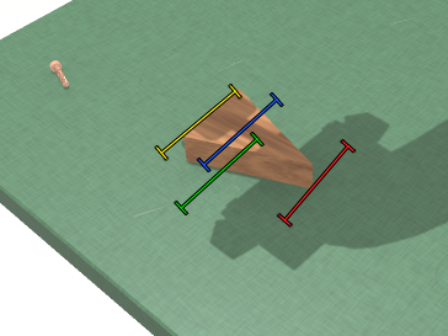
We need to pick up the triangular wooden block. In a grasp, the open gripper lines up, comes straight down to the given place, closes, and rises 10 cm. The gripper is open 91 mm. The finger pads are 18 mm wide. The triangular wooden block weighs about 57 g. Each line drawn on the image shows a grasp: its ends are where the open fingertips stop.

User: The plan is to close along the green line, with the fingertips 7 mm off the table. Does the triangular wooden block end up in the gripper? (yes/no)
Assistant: no
